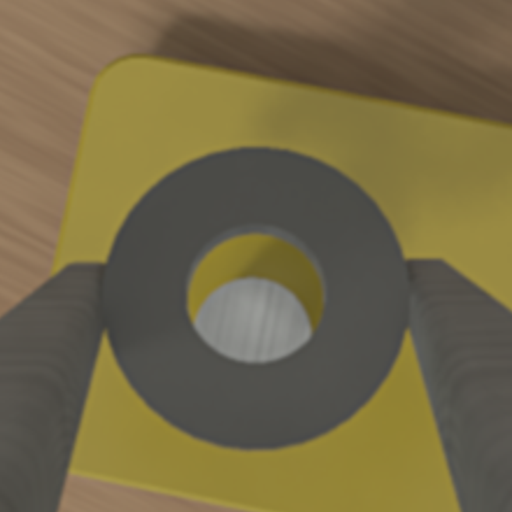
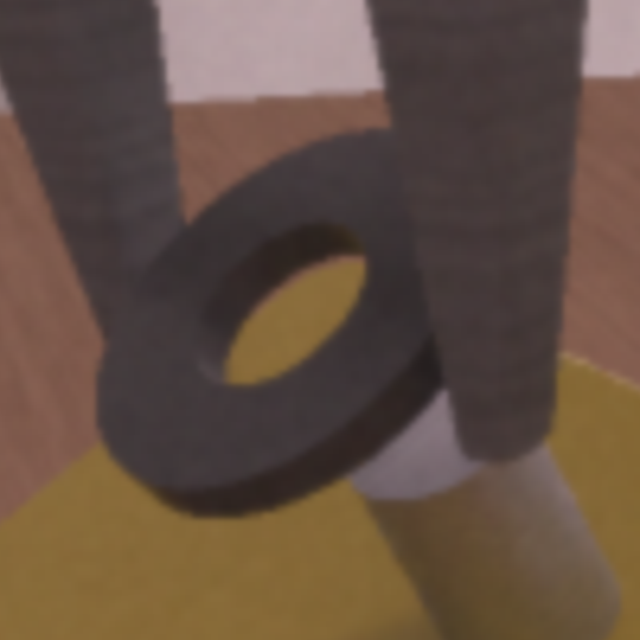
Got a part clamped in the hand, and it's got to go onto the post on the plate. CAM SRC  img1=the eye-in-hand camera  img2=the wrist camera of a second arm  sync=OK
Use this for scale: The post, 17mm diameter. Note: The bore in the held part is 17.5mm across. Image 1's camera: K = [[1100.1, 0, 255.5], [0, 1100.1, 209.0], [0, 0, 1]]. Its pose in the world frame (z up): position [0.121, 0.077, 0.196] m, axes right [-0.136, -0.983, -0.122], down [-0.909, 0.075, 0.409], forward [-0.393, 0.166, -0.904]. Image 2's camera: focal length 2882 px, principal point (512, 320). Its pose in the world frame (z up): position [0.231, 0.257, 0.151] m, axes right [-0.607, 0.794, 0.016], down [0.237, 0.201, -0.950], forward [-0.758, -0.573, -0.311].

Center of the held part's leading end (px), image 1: (256, 299)
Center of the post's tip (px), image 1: (251, 337)
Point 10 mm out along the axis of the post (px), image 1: (249, 340)
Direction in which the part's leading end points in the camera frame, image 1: [0.00, 0.27, 0.96]
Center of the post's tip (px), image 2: (432, 433)
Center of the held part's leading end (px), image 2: (309, 335)
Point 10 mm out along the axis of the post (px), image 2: (387, 351)
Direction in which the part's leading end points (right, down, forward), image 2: [0.51, 0.61, 0.61]
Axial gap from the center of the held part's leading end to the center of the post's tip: 16.4 mm
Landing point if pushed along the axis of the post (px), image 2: (387, 472)
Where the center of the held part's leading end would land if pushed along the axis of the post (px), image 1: (259, 299)
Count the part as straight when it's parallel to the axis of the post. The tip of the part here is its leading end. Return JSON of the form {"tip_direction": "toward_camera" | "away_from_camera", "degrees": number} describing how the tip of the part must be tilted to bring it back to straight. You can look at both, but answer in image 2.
{"tip_direction": "toward_camera", "degrees": 5}
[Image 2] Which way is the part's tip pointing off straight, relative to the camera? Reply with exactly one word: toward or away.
away
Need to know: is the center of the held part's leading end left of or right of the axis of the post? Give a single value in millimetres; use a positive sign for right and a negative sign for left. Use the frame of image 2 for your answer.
-5.2
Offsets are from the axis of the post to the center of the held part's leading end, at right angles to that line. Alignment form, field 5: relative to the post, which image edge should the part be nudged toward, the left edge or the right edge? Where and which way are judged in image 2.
Right edge
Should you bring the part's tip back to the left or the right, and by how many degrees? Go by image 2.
The left, 10°
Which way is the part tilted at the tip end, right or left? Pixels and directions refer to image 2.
Right
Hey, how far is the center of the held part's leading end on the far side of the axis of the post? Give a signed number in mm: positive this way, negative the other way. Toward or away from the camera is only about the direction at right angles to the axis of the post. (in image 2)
-1.9
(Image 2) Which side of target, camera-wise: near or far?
Near.
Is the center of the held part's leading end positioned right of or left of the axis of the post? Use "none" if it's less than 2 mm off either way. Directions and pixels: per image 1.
none
